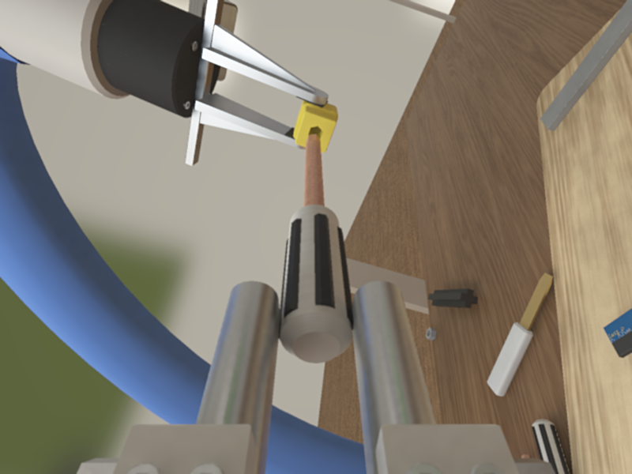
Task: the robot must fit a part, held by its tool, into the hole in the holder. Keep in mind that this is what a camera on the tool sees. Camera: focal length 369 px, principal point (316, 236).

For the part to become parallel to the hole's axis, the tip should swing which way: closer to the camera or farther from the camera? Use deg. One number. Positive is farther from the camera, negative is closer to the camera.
-3

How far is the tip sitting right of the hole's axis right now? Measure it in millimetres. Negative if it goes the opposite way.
-1.3

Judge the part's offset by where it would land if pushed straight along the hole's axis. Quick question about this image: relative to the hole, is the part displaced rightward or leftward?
It's displaced leftward.

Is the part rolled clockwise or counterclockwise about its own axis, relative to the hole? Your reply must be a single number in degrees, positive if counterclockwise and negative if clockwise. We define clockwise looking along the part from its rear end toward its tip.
-4

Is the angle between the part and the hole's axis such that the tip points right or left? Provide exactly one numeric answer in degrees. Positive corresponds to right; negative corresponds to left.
-1

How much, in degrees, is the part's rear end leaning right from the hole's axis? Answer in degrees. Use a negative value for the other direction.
1

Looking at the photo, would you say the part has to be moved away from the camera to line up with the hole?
Yes
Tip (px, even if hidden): (313, 140)
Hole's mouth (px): (315, 133)
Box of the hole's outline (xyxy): [308, 126, 322, 139]
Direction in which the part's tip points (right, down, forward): [-0.01, -0.56, 0.83]
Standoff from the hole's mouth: 15.4 mm
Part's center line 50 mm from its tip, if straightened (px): (312, 185)
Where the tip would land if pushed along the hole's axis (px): (313, 129)
